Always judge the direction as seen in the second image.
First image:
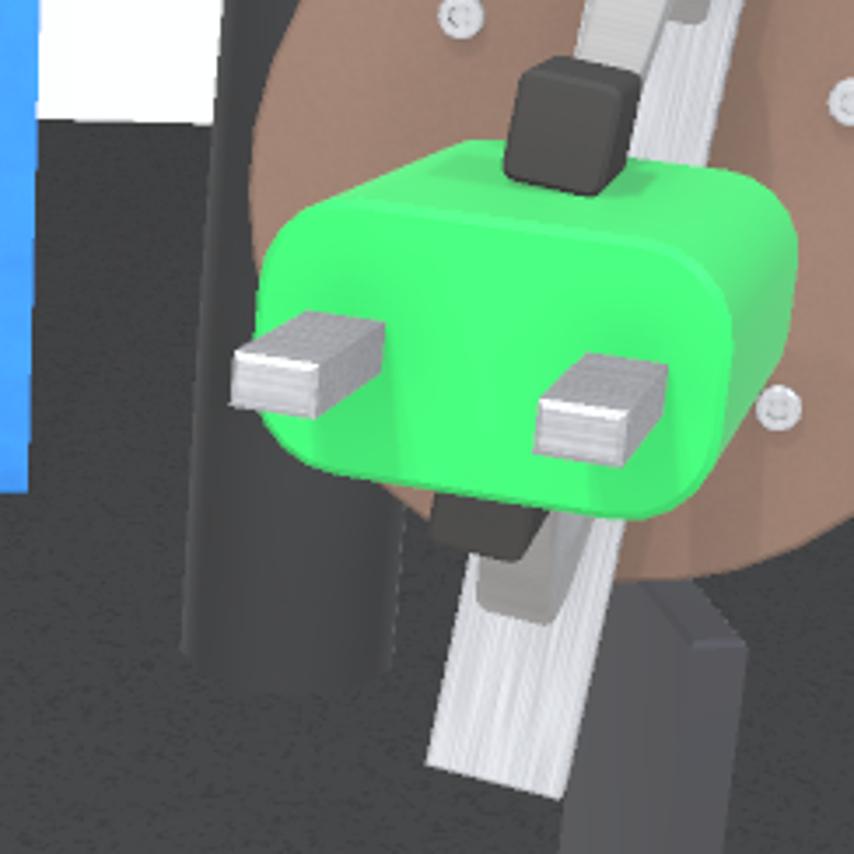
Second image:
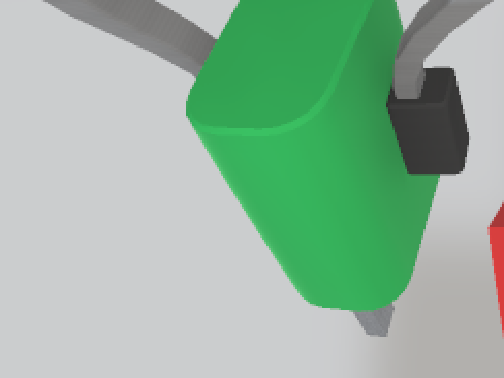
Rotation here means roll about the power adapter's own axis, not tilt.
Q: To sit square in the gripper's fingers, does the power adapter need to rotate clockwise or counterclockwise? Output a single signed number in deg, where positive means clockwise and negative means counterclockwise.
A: -6

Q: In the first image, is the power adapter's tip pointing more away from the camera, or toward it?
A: Toward

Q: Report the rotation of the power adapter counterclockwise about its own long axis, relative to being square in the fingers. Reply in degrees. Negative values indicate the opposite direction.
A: -6
